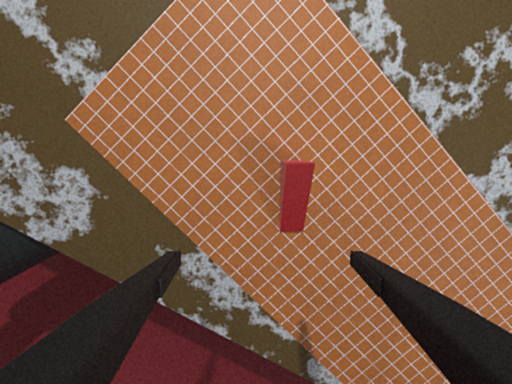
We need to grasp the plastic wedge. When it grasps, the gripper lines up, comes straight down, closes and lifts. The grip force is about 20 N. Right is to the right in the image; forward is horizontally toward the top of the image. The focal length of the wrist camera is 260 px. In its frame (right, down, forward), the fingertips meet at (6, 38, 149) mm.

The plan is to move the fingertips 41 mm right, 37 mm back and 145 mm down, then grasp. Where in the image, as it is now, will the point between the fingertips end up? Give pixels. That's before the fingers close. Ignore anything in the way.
(293, 235)

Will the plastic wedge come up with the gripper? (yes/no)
no

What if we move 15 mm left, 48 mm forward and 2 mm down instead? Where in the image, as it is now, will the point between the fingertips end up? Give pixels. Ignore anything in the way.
(239, 173)

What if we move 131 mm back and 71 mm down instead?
(260, 360)

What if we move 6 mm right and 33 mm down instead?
(271, 237)

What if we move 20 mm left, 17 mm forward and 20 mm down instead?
(233, 220)

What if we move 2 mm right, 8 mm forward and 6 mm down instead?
(268, 240)

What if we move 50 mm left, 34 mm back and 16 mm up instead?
(174, 330)

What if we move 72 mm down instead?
(260, 222)

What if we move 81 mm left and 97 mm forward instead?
(108, 78)
